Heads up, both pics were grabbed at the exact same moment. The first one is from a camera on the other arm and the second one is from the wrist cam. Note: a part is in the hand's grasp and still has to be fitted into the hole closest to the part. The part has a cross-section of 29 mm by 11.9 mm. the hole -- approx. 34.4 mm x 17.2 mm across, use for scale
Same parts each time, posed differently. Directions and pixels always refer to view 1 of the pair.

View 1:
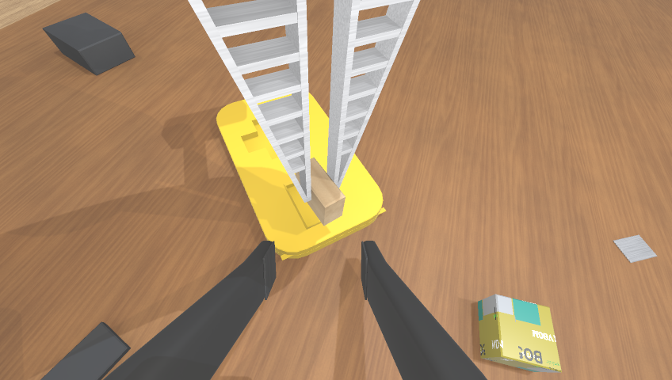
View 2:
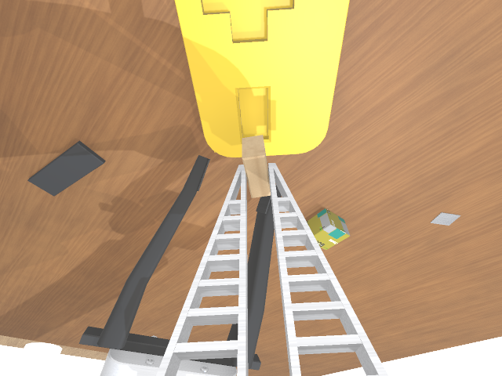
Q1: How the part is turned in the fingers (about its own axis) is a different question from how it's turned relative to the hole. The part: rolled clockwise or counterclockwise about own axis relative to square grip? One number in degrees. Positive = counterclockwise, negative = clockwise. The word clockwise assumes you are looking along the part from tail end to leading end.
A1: 6
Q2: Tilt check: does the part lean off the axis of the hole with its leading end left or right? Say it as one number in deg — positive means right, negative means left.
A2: -1
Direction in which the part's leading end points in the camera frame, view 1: [-0.08, 0.55, 0.83]
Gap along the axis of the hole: 20 mm

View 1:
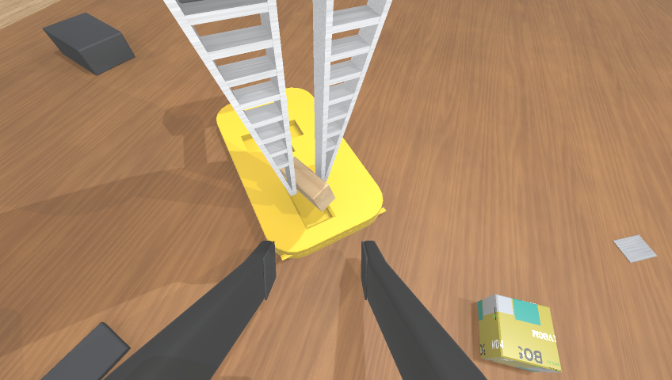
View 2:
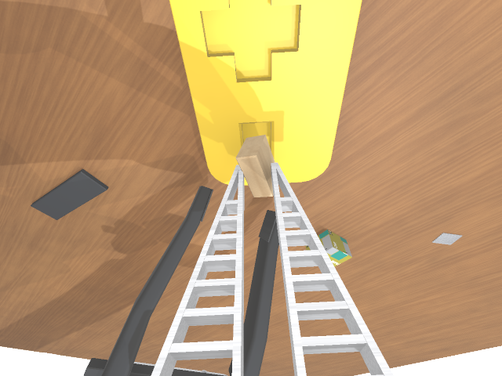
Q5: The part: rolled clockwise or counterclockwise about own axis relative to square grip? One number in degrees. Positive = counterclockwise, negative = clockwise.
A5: 17
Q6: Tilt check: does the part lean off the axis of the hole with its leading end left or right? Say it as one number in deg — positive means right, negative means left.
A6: 15
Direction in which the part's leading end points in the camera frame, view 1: [0.18, 0.41, 0.90]
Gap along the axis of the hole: 8 mm

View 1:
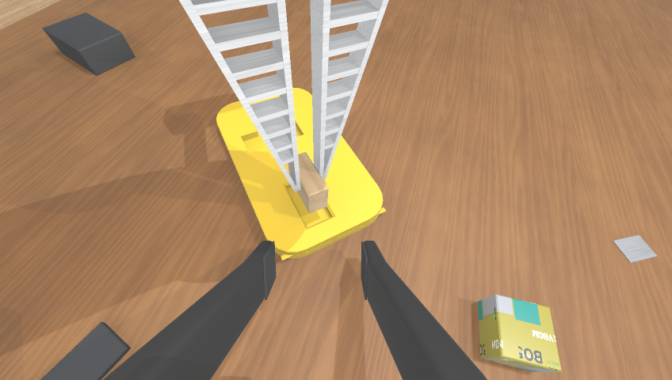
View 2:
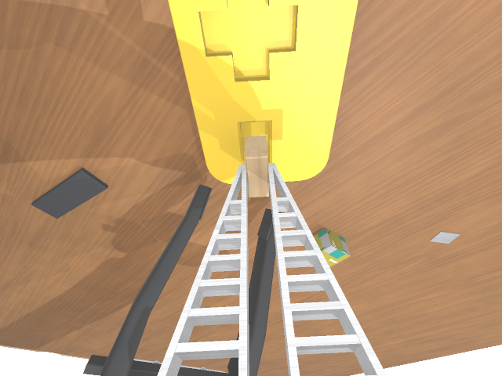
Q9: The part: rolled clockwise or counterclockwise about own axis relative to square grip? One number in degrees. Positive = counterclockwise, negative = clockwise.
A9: 0
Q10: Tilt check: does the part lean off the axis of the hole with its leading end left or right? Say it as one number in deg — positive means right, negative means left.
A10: 0
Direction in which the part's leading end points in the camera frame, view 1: [-0.06, 0.55, 0.84]
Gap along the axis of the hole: 9 mm

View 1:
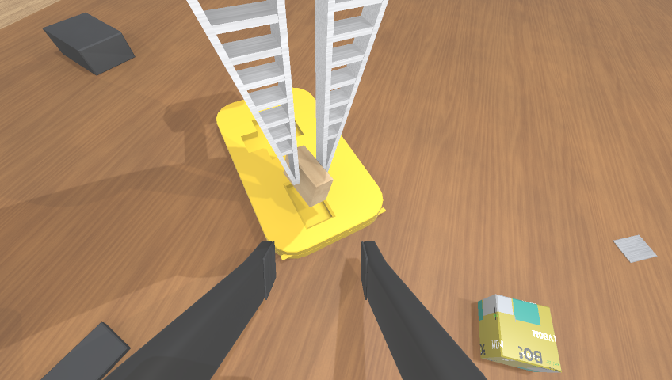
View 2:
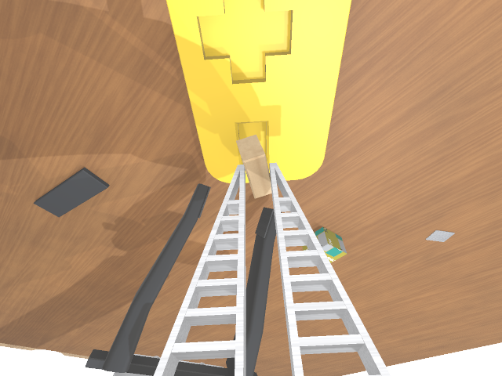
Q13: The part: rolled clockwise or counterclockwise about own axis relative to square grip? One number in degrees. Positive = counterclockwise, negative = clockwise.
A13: 9
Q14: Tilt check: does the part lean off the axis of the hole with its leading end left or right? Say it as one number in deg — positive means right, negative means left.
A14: -11
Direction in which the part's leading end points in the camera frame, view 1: [-0.25, 0.60, 0.76]
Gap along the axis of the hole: 13 mm
